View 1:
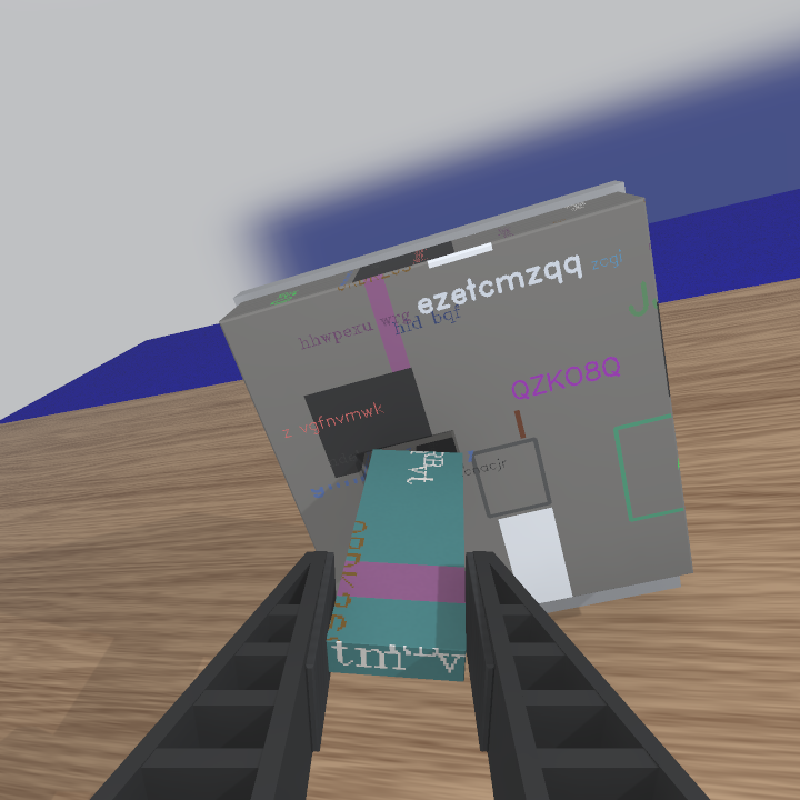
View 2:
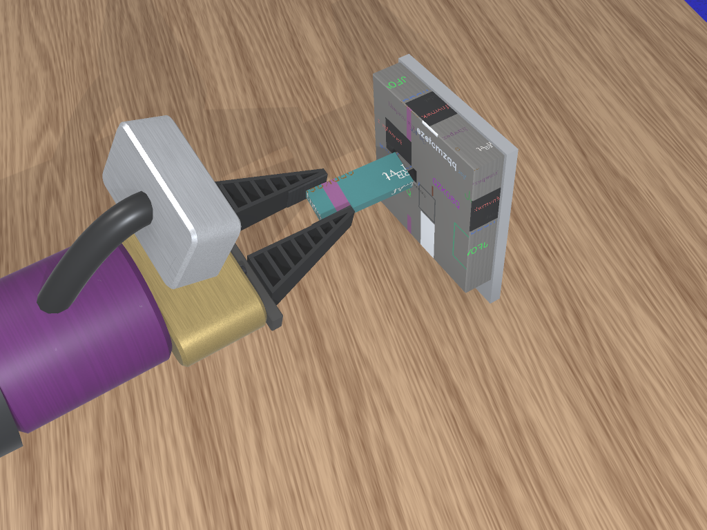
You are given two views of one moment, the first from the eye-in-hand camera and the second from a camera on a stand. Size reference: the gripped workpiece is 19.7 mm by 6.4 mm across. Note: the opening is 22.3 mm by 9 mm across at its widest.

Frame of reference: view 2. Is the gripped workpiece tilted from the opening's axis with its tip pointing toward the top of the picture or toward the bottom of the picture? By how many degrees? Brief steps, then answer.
Tip at (403, 169)
50 mm back along its center line: (319, 206)
If it were straight, that would be at (322, 207)
The difference has a component of 2.1 px toward the top of the picture
At about 1.96 px/mm, that's 2.1 / 1.96 = 1.1 mm
Its rear end leans asin(1.1 / 50) = 1° that way, so its tip points toward the bottom of the picture
Final answer: down, 1 degree

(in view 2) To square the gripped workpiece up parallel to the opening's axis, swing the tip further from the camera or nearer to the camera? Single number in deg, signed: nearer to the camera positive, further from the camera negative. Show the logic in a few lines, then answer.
Tip at (403, 169)
50 mm back along its center line: (319, 206)
If it were straight, that would be at (322, 207)
The difference has a component of 2.0 px further from the camera
At about 0.59 px/mm, that's 2.0 / 0.59 = 3.4 mm
Its rear end leans asin(3.4 / 50) = 4° that way, so its tip points nearer to the camera
Final answer: -4

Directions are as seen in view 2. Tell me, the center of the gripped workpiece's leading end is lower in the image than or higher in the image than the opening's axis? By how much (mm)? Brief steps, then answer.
Tip at (403, 169), opening at (404, 165)
Gap along the axis ≈ 1.7 mm
Pushed straight in, it lands at (406, 168)
Its miss has a component of 3.0 px toward the bottom of the picture
Scale that way ≈ 1.9 px/mm
Offset = 3.0 / 1.9 = 1.6 mm
Final answer: lower, 1.6 mm

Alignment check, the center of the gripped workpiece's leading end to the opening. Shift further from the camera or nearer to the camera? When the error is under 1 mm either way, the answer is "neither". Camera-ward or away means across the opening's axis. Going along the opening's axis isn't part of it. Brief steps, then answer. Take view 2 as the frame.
View 2: tip at (403, 169), opening at (404, 165)
View 1: tip at (417, 463), opening at (408, 461)
Let g be the gap along the axis, d the offset away from view 2's camera, and s the offset downward in view 2
s ≈ 1.6 mm
In view 2 it looks 1.0 mm out along the axis: 0.92 g + 0.4 d = 1.0
In view 1 it looks 0.2 mm out along the axis: 0.49 g + 0.8 d + 0.34 s = 0.2
Solving: g = 1.7 mm, d = -1.5 mm
Final answer: further

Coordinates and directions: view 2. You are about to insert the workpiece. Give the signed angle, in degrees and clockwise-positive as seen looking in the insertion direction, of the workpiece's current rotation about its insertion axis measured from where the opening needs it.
+16°

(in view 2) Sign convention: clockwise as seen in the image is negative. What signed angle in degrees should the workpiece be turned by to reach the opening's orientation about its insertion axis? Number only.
16

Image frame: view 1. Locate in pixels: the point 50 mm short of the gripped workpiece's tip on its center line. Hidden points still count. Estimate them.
(397, 645)

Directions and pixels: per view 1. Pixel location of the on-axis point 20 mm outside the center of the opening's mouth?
(405, 512)

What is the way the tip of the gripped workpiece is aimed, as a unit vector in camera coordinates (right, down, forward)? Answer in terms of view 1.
[0.09, -0.44, 0.90]

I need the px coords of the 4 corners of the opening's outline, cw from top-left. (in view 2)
(392, 148), (416, 171), (415, 184), (392, 160)

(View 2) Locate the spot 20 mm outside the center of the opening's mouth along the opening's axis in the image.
(372, 180)

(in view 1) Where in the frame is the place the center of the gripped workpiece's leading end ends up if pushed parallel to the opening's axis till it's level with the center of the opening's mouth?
(417, 459)
